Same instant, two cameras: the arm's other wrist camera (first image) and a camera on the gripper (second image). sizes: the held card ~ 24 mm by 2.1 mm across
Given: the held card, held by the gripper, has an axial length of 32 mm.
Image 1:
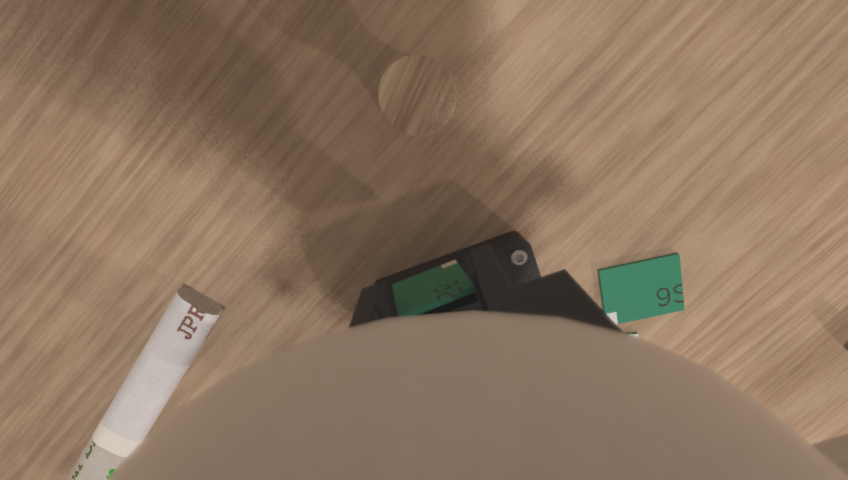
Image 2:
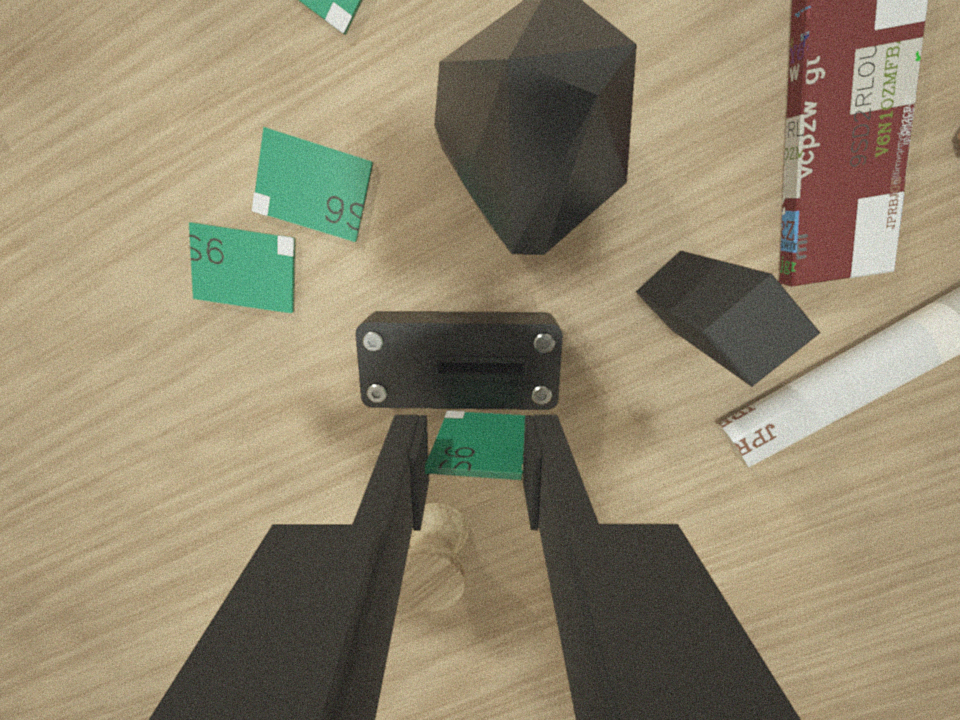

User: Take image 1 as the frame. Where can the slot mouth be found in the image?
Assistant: (443, 308)
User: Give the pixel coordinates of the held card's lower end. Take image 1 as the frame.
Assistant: (424, 274)
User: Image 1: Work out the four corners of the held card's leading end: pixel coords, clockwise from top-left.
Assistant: (391, 284), (455, 259), (457, 264), (394, 289)
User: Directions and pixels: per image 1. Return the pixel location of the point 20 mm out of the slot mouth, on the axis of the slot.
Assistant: (447, 331)
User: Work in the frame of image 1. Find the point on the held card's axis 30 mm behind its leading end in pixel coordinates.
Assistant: (436, 301)
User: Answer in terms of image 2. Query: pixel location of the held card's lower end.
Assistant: (485, 415)
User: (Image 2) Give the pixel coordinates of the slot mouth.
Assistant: (480, 368)
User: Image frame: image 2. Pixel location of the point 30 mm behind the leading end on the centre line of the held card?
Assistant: (473, 469)
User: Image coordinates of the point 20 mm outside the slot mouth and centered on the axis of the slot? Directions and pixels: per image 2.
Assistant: (479, 395)
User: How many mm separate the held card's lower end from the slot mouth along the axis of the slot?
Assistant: 1.3 mm
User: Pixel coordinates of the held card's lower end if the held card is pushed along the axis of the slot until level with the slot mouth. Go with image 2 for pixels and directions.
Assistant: (485, 413)
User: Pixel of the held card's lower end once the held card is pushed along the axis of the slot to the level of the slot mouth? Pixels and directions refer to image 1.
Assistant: (424, 273)
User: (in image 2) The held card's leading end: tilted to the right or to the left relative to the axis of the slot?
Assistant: Right
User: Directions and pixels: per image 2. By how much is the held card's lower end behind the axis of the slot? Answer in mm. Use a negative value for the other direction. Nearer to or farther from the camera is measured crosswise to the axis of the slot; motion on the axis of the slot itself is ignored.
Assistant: 14.9
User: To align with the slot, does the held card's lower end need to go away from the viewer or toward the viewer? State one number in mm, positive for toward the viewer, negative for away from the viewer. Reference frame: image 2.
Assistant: 14.9
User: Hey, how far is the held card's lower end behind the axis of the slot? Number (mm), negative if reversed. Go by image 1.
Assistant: -14.2
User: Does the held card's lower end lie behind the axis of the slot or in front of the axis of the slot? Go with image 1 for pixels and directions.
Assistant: In front
